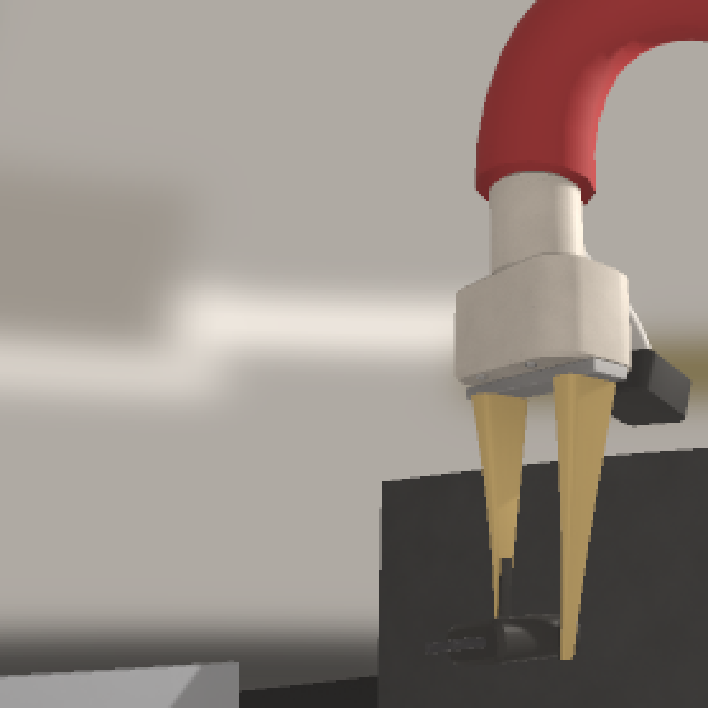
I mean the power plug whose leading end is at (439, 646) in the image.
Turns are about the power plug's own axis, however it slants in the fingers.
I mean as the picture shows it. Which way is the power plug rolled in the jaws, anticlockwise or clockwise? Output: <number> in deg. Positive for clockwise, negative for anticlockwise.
-14

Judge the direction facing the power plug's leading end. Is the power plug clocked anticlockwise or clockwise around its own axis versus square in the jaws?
anticlockwise

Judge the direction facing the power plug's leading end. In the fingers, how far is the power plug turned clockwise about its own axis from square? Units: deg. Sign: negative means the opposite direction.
-14
